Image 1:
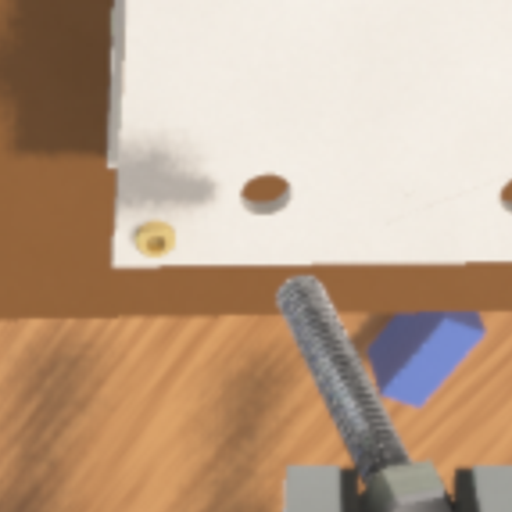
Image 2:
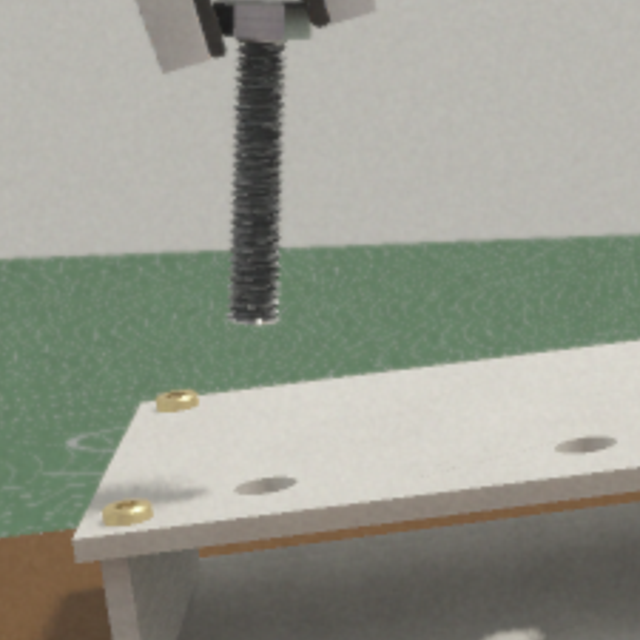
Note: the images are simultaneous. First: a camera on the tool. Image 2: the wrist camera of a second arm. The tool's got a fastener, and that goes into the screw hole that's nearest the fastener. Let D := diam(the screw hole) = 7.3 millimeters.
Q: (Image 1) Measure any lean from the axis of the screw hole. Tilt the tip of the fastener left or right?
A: Right
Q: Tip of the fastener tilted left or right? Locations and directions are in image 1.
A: Left
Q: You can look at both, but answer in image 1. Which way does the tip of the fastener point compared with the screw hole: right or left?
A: Left
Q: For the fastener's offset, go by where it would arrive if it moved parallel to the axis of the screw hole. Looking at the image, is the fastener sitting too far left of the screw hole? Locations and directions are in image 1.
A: No
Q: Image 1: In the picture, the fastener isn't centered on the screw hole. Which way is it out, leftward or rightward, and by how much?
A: Rightward, 1 mm
